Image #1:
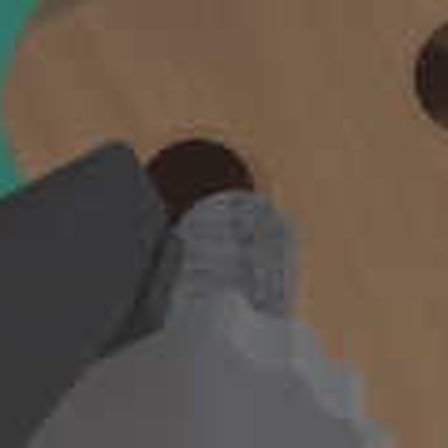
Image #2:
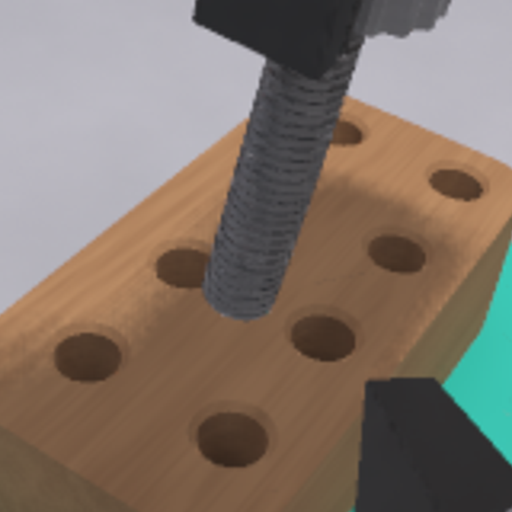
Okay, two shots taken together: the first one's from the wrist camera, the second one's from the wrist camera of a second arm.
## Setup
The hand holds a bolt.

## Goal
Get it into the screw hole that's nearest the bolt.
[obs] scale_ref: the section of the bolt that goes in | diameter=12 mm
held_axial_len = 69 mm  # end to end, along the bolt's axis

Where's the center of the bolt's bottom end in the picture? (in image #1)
(236, 250)
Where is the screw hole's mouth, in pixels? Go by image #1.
(197, 201)
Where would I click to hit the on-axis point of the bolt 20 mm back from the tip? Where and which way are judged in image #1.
(221, 315)
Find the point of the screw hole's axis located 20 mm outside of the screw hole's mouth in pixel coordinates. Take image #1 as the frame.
(205, 239)
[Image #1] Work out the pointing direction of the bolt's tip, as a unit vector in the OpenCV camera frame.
[0.00, -0.28, 0.96]
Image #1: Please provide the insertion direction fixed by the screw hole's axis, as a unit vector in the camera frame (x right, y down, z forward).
[-0.12, -0.21, 0.97]
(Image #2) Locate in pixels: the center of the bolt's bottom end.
(238, 294)
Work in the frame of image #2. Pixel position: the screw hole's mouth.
(233, 433)
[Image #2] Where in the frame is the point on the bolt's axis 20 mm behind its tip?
(267, 200)
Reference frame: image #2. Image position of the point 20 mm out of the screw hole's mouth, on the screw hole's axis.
(245, 353)
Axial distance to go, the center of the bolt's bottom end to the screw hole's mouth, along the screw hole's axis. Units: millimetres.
31.7 mm
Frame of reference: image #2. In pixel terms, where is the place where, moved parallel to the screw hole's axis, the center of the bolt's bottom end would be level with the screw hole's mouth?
(219, 427)
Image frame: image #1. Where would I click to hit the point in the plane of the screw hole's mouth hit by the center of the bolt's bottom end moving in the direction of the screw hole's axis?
(218, 188)
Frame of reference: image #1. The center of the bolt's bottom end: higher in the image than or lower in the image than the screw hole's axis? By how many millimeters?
1.3 mm higher
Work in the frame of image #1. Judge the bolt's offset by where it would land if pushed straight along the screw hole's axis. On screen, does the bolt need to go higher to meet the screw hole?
No
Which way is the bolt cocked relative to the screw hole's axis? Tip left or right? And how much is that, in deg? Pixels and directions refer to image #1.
7° right
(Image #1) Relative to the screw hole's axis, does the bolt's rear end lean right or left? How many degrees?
7° left
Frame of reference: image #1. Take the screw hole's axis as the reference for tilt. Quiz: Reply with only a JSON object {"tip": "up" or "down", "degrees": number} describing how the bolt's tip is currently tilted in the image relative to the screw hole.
{"tip": "up", "degrees": 4}
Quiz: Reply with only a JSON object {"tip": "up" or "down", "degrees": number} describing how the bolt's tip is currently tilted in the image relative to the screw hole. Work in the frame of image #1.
{"tip": "up", "degrees": 4}
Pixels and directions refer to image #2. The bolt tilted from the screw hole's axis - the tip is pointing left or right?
left
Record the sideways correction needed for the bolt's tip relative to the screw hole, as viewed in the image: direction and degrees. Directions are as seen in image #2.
Right, 7°
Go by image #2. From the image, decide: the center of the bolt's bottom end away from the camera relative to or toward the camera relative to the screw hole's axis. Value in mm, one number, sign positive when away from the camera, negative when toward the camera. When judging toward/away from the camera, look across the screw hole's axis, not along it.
+1.0
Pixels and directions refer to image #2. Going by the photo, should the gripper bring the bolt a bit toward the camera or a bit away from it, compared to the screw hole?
A bit toward the camera, 1.0 mm.
